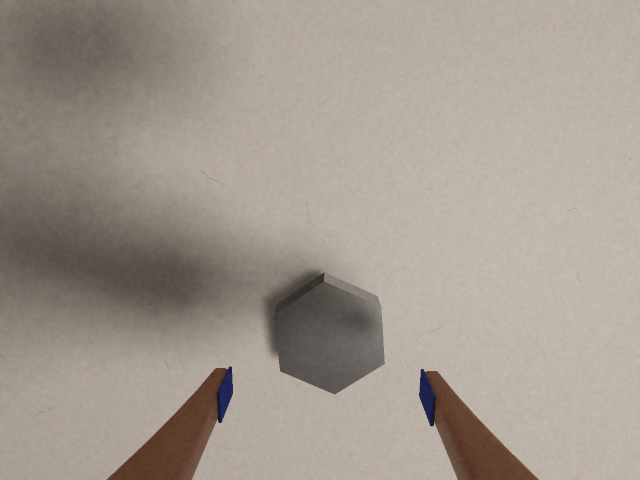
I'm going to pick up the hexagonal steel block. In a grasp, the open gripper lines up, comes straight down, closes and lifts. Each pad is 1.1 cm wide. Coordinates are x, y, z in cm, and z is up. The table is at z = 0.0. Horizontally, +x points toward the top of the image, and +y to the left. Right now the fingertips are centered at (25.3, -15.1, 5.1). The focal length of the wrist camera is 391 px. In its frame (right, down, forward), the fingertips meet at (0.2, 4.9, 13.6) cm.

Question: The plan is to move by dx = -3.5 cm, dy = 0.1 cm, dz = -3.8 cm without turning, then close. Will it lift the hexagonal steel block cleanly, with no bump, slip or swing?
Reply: No

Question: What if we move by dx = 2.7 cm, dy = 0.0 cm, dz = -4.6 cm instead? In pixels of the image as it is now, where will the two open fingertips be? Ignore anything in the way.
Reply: (254, 266) and (399, 268)
